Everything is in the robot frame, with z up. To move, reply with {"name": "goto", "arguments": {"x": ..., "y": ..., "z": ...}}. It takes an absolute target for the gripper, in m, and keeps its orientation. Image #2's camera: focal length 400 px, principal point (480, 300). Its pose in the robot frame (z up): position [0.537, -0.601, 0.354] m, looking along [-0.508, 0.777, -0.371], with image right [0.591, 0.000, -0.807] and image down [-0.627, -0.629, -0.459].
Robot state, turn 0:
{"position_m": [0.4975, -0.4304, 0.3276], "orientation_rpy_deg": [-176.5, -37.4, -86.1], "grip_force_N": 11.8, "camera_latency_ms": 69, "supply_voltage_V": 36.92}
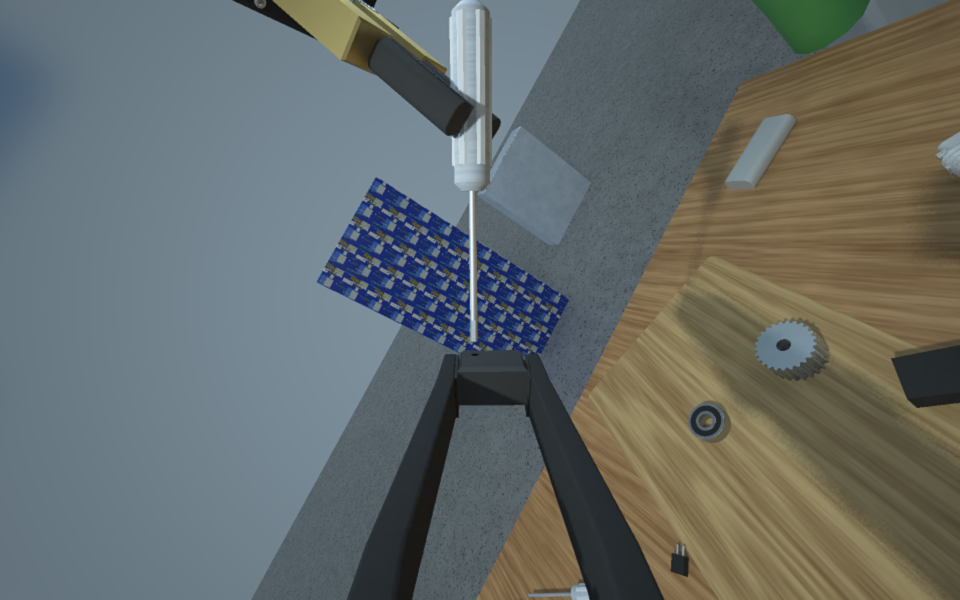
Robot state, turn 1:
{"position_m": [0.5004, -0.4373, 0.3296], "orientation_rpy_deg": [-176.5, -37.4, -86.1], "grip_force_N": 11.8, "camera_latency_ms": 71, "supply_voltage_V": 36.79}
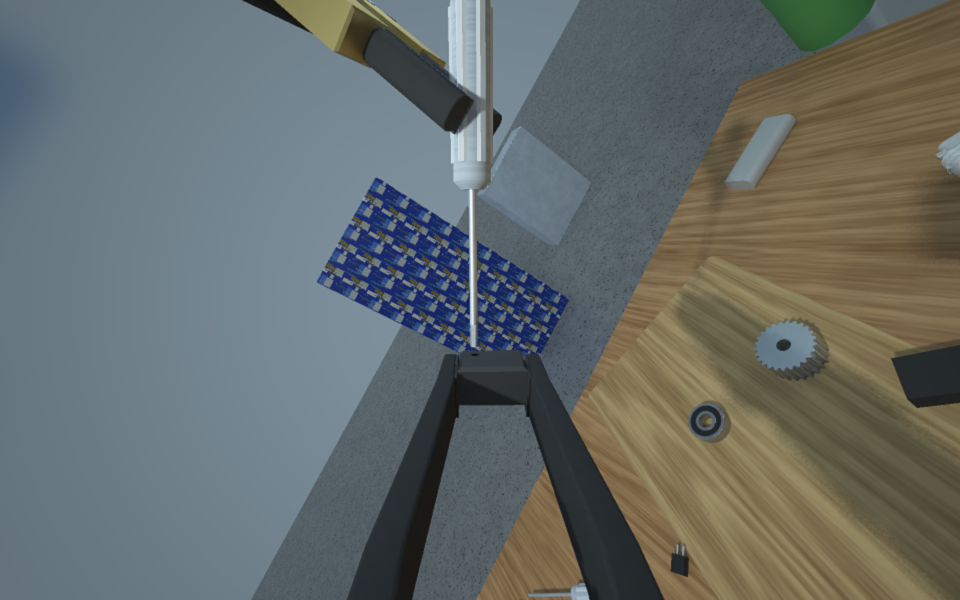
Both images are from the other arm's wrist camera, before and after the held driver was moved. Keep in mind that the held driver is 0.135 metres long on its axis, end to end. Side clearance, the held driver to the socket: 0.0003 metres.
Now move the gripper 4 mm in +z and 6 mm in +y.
{"name": "goto", "arguments": {"x": 0.5004, "y": -0.4313, "z": 0.3336}}
